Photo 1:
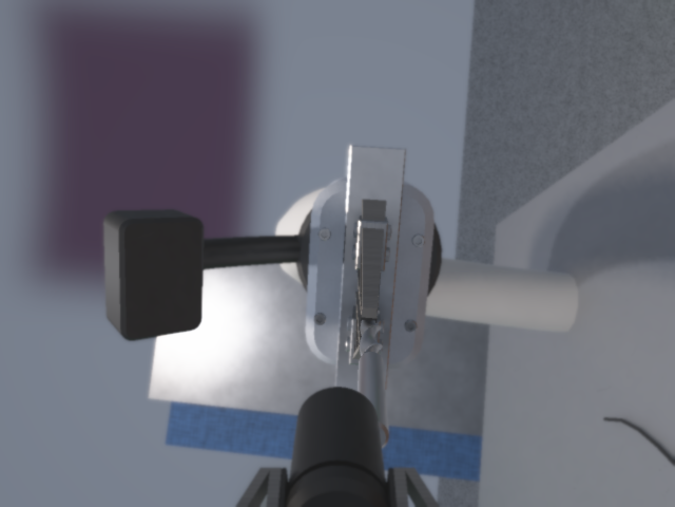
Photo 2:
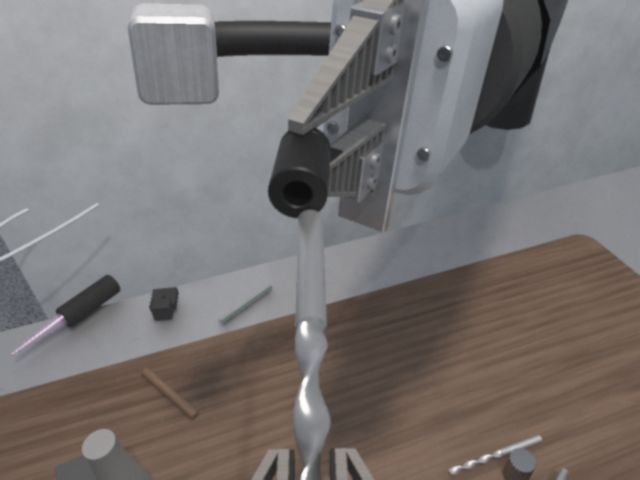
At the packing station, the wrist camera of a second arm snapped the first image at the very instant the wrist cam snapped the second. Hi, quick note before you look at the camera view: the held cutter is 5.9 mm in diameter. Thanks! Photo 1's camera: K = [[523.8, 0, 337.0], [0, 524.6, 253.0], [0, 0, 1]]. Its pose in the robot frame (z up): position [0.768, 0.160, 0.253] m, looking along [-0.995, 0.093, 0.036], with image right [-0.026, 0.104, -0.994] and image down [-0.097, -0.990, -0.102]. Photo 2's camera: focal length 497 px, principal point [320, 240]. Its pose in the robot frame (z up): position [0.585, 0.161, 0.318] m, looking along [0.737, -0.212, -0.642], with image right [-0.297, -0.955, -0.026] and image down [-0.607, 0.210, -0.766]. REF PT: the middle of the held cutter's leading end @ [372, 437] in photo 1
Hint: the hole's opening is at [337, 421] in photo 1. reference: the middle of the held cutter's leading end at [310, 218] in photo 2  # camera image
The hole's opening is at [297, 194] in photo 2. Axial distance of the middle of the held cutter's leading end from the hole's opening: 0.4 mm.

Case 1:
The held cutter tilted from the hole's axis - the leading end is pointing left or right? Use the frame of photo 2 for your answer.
left
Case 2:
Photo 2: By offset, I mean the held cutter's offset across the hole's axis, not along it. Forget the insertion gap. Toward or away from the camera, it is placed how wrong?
Too far away from the camera
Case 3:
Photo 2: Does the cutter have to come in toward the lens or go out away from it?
in
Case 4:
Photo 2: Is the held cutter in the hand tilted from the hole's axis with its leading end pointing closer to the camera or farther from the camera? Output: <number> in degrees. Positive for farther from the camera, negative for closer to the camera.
-3
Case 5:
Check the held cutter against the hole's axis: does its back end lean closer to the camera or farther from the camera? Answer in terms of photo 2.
farther
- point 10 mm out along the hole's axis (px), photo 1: [337, 391]
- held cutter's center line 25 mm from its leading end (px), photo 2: [310, 296]
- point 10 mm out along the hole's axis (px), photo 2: [293, 219]
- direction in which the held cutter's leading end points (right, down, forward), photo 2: [-0.02, -0.64, 0.76]
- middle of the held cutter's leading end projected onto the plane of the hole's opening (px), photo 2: [310, 217]
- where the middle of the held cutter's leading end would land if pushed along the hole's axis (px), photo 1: [372, 438]
